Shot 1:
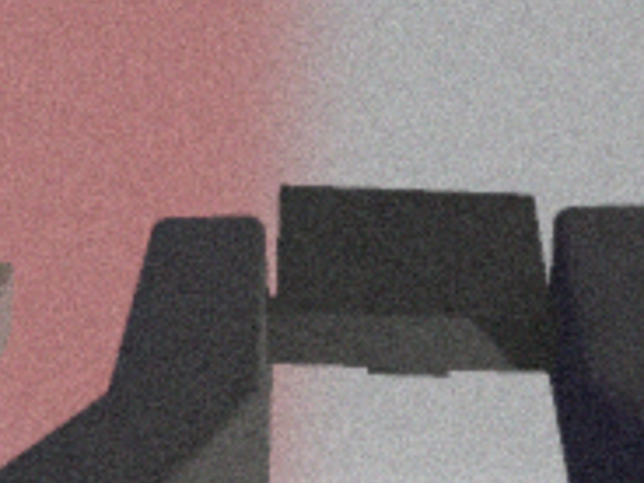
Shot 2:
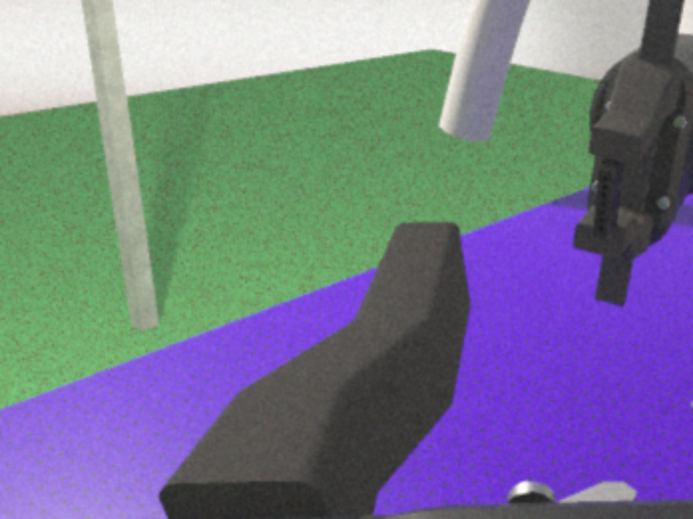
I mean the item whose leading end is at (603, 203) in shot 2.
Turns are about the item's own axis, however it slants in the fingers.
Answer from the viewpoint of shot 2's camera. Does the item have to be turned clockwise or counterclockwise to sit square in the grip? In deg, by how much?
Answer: clockwise, 4.3°
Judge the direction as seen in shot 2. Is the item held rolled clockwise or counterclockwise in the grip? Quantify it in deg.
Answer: counterclockwise, 4.3°
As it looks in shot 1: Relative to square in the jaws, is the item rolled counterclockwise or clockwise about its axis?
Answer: clockwise
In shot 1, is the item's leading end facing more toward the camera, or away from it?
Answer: away
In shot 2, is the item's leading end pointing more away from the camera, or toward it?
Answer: toward
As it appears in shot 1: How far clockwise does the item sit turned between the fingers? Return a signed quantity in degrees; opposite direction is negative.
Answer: +4.3
